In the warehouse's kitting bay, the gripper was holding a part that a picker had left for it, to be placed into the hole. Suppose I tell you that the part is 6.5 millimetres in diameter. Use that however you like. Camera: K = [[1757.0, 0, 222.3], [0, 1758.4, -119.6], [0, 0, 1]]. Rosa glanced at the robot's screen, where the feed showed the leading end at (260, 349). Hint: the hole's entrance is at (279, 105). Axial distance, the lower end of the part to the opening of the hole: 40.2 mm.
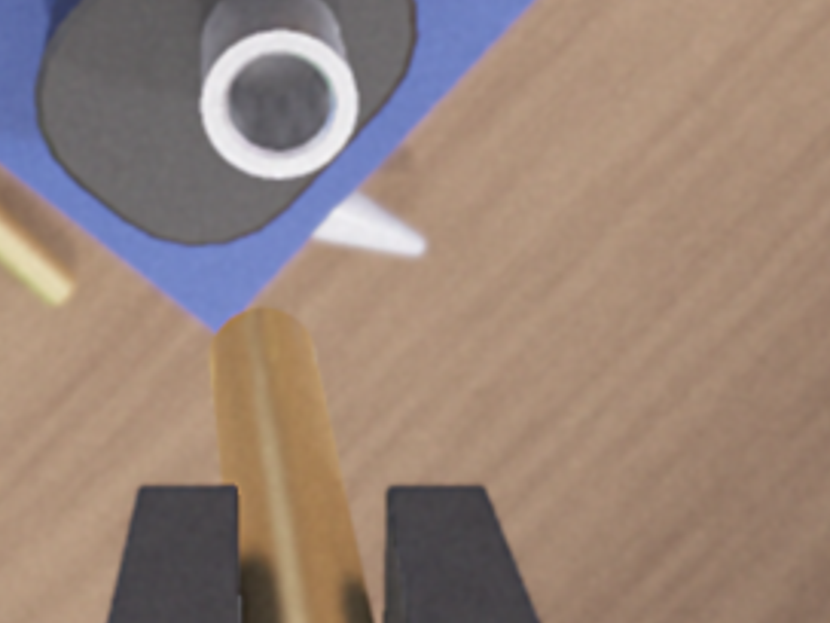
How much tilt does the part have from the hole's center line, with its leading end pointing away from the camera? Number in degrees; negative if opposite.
0
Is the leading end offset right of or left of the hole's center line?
Left
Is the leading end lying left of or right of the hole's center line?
Left
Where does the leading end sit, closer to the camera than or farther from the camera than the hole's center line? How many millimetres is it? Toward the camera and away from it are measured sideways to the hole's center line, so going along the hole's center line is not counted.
0.3 mm farther
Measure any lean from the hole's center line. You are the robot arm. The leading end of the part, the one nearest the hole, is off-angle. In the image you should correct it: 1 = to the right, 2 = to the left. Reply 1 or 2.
1
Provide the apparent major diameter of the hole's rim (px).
106
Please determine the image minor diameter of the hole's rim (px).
99
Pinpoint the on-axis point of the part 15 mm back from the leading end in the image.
(283, 488)
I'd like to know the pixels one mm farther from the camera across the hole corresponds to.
11.3
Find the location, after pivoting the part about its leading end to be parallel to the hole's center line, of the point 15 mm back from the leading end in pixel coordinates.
(272, 488)
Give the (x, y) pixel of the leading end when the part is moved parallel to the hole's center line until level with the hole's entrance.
(240, 113)
